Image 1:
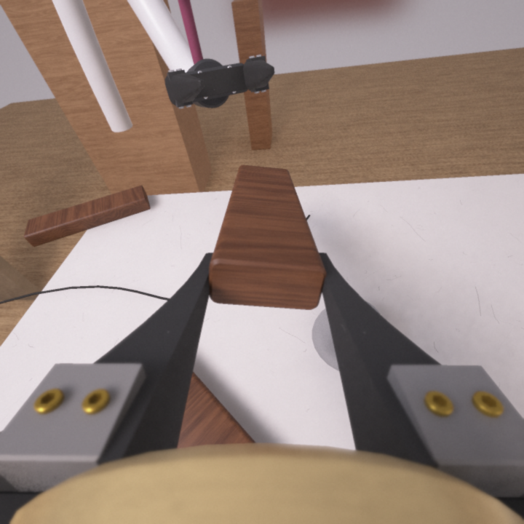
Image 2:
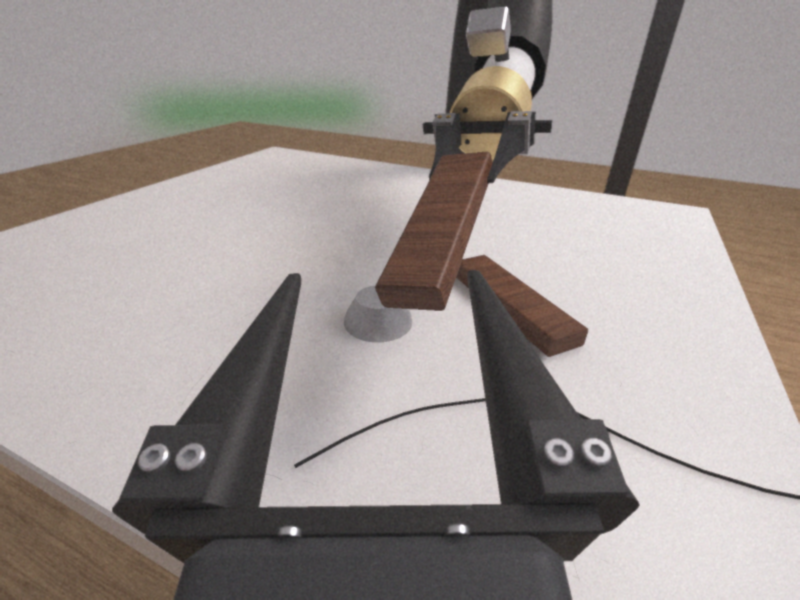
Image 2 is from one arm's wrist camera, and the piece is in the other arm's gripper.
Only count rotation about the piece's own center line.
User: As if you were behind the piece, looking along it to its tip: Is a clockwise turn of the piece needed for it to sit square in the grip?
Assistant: No
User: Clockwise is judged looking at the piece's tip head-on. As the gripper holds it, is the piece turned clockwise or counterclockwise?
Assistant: Counterclockwise
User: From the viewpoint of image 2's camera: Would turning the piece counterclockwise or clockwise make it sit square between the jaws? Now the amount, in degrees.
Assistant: 6° clockwise
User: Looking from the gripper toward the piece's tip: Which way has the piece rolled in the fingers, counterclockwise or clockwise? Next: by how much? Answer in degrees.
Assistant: 6° clockwise
